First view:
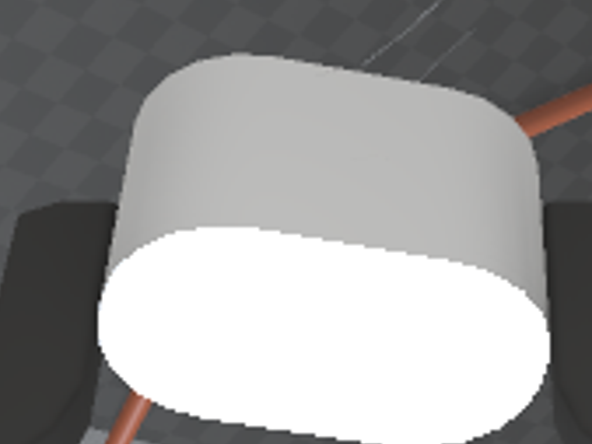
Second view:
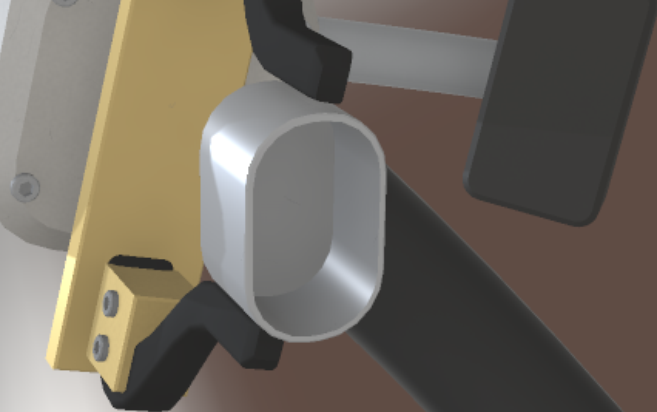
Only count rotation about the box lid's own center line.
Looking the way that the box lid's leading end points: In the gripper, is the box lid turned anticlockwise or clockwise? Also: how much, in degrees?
clockwise, 13°

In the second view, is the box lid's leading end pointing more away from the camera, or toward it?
toward
